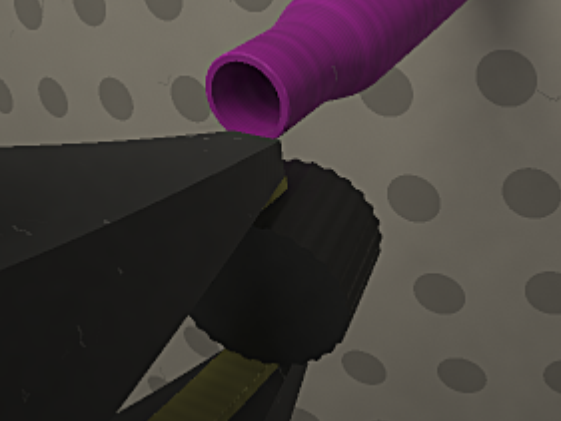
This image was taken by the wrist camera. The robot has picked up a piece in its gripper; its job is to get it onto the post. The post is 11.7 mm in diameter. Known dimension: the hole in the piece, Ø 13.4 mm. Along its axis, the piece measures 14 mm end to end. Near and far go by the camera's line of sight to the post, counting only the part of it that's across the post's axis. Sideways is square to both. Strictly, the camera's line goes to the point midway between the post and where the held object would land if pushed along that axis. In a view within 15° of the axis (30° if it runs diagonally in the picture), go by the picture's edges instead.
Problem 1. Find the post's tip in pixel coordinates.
(245, 99)
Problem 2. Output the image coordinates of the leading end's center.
(301, 227)
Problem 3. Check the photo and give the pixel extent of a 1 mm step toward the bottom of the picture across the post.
8.6
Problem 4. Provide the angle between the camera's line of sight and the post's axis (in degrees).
42
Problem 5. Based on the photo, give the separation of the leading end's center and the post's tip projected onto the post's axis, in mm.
2.0
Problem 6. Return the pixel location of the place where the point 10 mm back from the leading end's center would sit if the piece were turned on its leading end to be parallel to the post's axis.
(255, 271)
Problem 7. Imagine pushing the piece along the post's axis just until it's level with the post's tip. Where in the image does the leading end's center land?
(310, 219)
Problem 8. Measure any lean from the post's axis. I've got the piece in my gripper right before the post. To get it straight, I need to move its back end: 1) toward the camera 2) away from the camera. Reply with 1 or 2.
2
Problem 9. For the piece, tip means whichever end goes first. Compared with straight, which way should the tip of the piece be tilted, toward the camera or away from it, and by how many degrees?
Toward the camera, 9°
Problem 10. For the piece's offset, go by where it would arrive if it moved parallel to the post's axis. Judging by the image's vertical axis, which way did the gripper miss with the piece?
Down
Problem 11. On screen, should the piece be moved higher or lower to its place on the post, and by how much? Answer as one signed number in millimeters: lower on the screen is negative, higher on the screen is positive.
+15.7 mm
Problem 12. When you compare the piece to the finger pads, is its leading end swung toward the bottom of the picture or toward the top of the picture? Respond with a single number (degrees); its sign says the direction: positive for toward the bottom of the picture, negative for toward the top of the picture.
0
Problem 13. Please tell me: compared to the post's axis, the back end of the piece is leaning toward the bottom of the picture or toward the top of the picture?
Down
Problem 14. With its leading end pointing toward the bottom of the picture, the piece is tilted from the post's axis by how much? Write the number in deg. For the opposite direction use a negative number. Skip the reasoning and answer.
-8
